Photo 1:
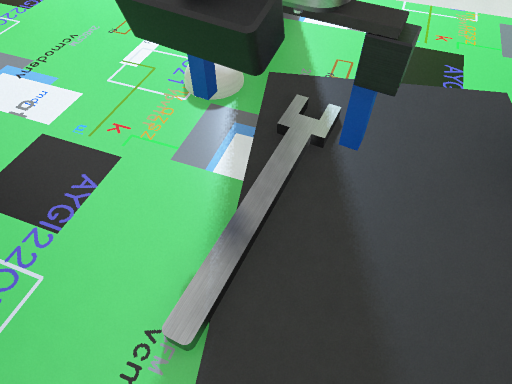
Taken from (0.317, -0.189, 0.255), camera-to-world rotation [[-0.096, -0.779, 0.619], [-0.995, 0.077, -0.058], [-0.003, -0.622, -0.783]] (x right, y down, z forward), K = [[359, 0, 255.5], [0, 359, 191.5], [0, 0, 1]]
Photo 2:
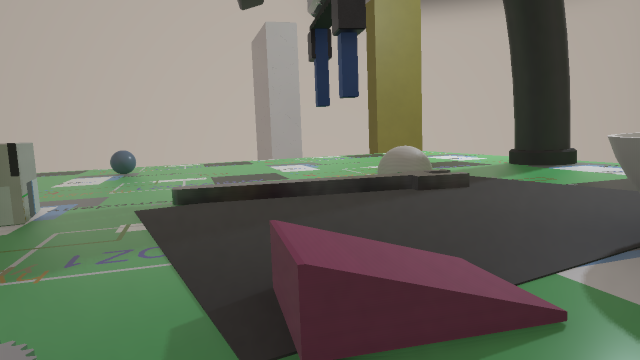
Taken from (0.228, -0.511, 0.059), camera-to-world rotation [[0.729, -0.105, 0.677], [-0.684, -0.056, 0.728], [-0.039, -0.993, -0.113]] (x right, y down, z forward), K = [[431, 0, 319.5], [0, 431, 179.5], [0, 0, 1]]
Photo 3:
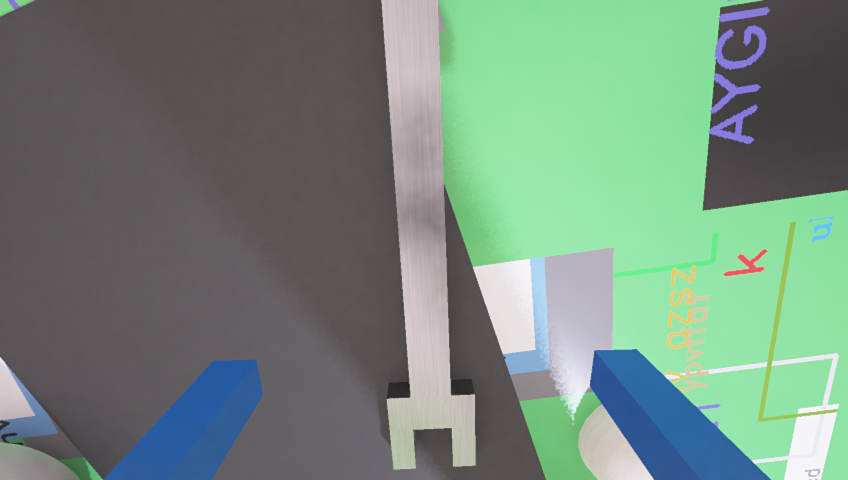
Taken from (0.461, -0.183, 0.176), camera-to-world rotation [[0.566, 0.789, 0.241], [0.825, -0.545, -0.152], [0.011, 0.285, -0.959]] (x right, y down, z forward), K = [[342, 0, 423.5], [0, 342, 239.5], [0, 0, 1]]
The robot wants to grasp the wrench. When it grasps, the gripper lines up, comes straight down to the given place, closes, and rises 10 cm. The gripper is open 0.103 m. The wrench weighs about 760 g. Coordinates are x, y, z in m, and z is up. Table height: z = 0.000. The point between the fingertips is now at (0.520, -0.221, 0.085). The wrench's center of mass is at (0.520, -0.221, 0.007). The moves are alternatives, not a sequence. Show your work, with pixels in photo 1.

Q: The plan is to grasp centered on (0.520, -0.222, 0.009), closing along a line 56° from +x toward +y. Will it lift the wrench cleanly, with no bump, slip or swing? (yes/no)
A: Open fingertips: (221, 164) and (325, 205)
Their height above the table: 0.009 m
Way in: clear.
The fingers overlap it by 0.005 m from their tips.
Width at the pads: 0.023 m
Once gripped, the pads press on it head-on.
Weight: about 760 g
Center of mass: (270, 185), 0.000 m horizontally from the middle of where it's gripped
The pads can hold that.
Answer: yes

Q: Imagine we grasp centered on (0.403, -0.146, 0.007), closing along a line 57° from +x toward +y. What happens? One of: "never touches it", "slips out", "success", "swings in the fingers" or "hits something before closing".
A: Open fingertips: (122, 291) and (248, 362)
Their height above the table: 0.007 m
Way in: clear.
The fingers overlap it by 0.007 m from their tips.
Width at the pads: 0.022 m
Once gripped, the pads press on it head-on.
Weight: about 760 g
Center of mass: (270, 185), 0.139 m horizontally from the middle of where it's gripped
That's more twist than the pads can resist.
Answer: swings in the fingers
